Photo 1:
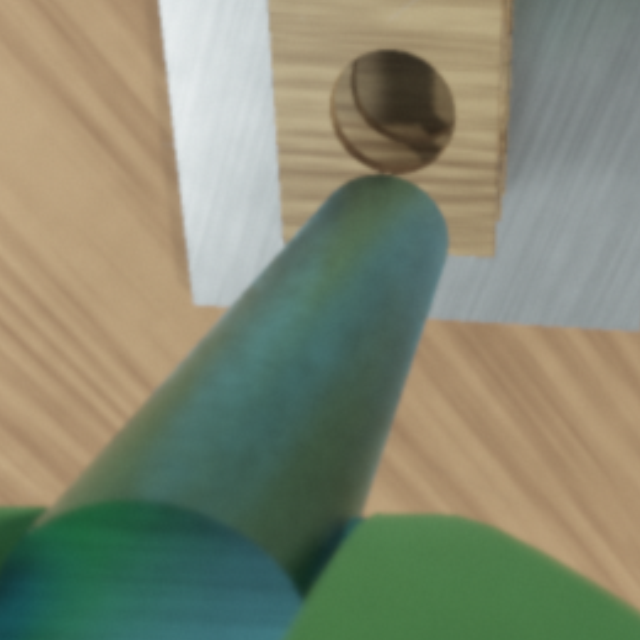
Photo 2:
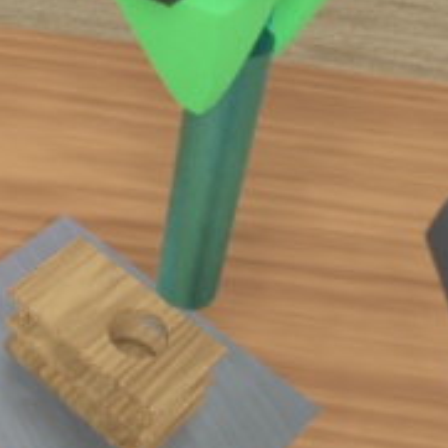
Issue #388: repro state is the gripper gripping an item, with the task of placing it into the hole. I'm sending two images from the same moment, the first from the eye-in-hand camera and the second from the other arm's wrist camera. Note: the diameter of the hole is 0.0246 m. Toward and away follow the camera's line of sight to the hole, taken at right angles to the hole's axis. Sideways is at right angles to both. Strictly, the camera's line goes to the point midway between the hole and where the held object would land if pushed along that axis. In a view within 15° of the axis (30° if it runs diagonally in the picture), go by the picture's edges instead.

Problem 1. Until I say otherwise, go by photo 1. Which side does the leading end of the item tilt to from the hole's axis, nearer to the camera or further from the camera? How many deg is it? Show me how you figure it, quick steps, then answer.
Leading end at [382, 240]
50 mm back along its center line: [317, 353]
If it were straight, that would be at [312, 394]
The difference has a component of 37.5 px nearer to the camera
At about 7.15 px/mm, that's 37.5 / 7.15 = 5.2 mm
Its tail end leans asin(5.2 / 50) = 6° that way, so its leading end points further from the camera
Final answer: 6 degrees further
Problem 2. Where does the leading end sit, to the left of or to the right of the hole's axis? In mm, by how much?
8.6 mm right
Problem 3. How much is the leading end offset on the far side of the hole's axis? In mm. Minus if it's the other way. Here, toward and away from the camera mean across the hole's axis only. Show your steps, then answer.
Photo 1: leading end at [382, 240], hole at [392, 113]
Photo 2: leading end at [186, 287], hole at [138, 332]
Let g be the gap along the axis, d the offset away from photo 1's camera, and s the offset to the right in photo 1
s ≈ 8.6 mm
In photo 1 it looks 18.4 mm out along the axis: 0.3 g + 0.95 d - 0.07 s = 18.4
In photo 2 it looks 20.8 mm out along the axis: 0.59 g - 0.65 d + 0.48 s = 20.8
Solving: g = 37.3 mm, d = 8.2 mm
Final answer: 8.2
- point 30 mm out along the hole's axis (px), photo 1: [364, 160]
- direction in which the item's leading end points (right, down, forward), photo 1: [0.01, -0.35, 0.94]
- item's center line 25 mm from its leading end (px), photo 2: [195, 237]
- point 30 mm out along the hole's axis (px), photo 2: [151, 286]
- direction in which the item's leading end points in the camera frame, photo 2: [0.02, 0.72, 0.70]
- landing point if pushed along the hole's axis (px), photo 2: [166, 344]
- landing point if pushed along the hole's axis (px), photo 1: [413, 170]
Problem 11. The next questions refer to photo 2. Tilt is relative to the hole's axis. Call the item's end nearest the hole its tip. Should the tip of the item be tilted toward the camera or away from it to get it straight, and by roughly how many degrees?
Away from the camera, 3°
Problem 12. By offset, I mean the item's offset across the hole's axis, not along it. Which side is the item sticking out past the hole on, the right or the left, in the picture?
right
